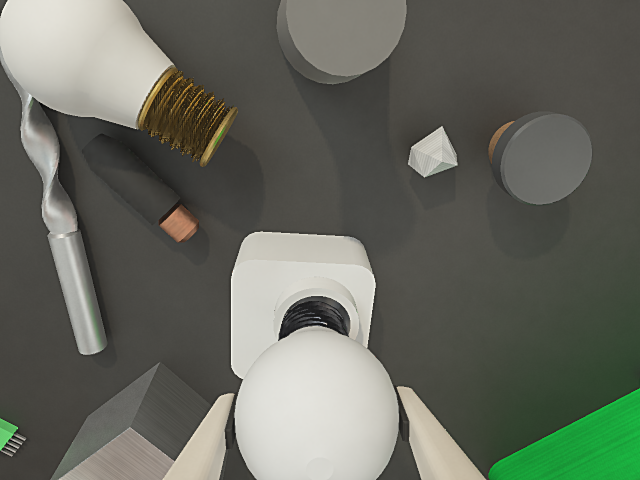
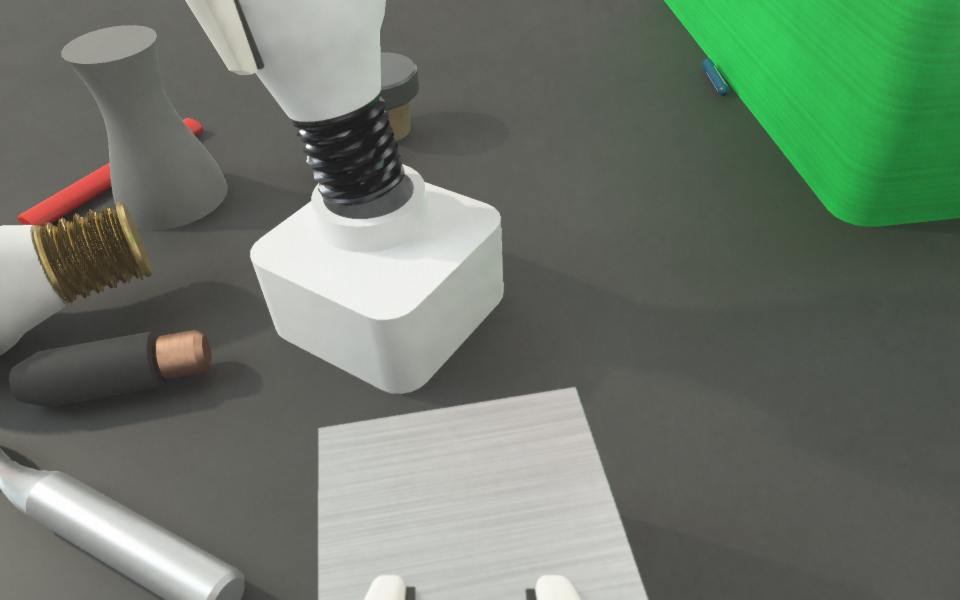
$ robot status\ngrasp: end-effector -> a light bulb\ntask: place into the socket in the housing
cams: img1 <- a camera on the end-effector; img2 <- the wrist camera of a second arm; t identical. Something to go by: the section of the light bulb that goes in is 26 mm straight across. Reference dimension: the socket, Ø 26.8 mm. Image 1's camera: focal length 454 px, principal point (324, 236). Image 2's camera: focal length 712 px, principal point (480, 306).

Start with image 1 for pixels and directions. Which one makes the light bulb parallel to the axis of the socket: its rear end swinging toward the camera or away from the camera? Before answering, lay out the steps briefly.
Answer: If it were straight, the light bulb would be seen about 34° from end-on
It's seen about 23° from end-on
Its rear end leans 34 - 23 = 11° toward the camera, so its leading end points away from the camera
Answer: away

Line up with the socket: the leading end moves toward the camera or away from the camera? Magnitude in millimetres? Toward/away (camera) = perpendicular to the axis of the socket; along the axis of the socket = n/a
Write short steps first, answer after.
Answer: Image 1: leading end at (313, 331), socket at (316, 325)
Image 2: leading end at (363, 184), socket at (368, 191)
Let g be the gap along the axis, d the offset away from image 1's camera, and s the offset to the right in image 1
s ≈ -1.4 mm
In image 1 it looks 1.9 mm out along the axis: 0.55 g + 0.84 d + 0.01 s = 1.9
In image 2 it looks 2.4 mm out along the axis: 0.84 g - 0.35 d + 0.42 s = 2.4
Solving: g = 3.5 mm, d = 0.0 mm
Answer: 0.0 mm
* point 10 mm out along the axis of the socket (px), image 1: (317, 341)
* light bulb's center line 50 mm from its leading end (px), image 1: (316, 405)
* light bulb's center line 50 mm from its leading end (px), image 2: (302, 7)
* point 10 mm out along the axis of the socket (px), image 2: (362, 162)
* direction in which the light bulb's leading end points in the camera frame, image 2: [0.20, 0.77, 0.61]
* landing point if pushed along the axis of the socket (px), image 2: (365, 194)
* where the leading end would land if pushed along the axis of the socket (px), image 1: (312, 326)

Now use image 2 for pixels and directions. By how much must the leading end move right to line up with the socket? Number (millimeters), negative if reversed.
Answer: 0.9

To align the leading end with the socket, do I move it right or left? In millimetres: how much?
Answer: right, 0.9 mm
